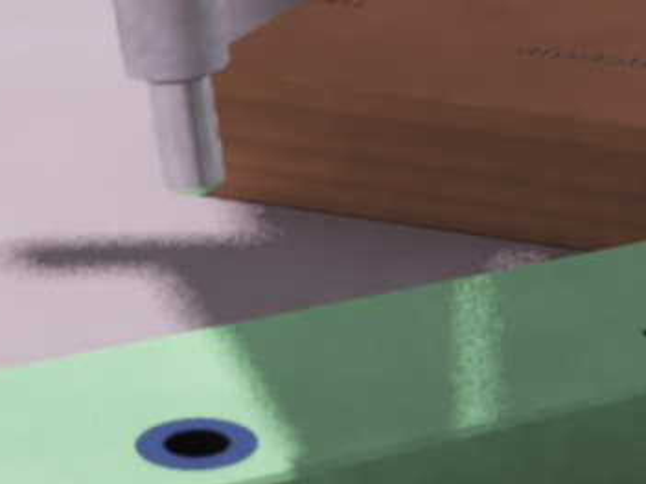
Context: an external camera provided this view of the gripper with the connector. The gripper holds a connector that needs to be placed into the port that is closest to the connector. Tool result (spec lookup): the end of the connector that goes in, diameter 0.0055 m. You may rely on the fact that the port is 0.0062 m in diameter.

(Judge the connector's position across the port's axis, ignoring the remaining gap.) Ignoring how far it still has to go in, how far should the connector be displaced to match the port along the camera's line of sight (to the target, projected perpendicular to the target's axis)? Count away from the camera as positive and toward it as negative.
-3.8 mm
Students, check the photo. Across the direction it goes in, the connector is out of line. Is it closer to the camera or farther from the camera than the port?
Farther
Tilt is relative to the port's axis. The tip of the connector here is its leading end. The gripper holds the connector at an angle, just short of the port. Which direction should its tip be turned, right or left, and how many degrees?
Left, 7 degrees
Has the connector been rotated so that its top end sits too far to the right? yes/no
no
